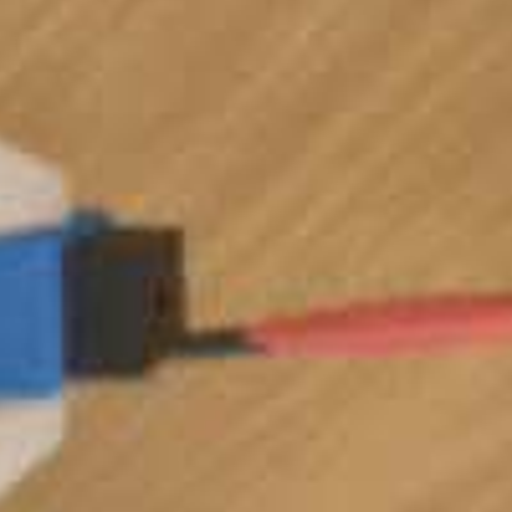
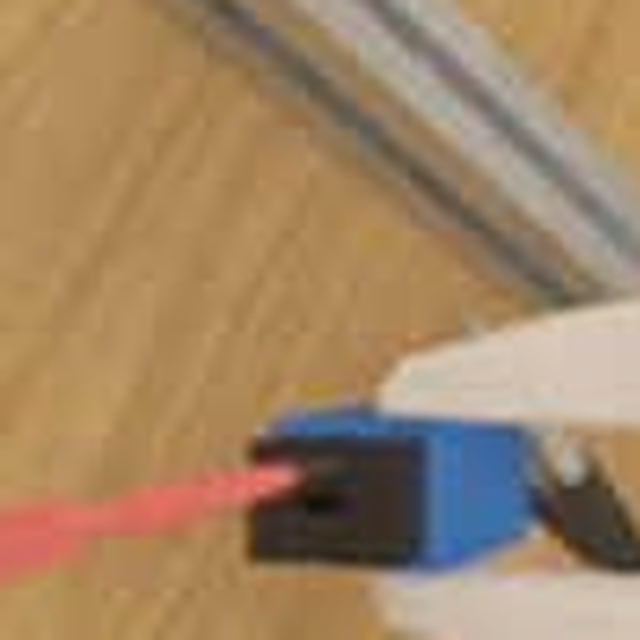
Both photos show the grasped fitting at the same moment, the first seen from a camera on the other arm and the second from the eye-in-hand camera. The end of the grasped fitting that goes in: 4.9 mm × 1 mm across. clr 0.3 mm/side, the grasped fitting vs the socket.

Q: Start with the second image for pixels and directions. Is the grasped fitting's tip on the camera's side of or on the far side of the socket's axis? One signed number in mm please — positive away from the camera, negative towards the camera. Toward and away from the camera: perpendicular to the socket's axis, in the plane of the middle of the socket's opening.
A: -2.8
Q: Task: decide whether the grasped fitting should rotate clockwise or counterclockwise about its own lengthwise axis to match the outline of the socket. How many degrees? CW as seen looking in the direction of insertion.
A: Unclear from this view: probably between 38 degrees clockwise and 4 degrees clockwise. I'd look again from closer, or from another side.
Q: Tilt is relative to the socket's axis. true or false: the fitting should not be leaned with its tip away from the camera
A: false
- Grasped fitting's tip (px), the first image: (174, 345)
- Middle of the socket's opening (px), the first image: (164, 299)
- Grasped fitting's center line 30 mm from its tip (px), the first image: (472, 317)
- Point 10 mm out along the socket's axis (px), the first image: (261, 301)
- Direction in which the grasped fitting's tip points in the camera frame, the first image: [-0.99, 0.08, -0.07]
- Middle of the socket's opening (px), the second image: (321, 504)
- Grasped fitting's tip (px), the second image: (330, 465)
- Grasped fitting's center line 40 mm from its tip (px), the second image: (56, 532)
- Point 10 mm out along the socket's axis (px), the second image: (281, 515)
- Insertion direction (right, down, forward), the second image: [0.41, 0.03, 0.91]
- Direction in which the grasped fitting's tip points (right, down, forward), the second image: [0.62, -0.04, 0.78]
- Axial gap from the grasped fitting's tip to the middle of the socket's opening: 1.5 mm
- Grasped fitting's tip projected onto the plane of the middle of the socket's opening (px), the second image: (336, 463)
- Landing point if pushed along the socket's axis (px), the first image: (160, 345)
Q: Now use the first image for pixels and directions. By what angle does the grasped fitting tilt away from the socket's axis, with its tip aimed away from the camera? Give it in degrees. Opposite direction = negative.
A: -13
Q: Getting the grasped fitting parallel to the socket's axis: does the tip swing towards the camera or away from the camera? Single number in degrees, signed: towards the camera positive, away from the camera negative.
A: -13
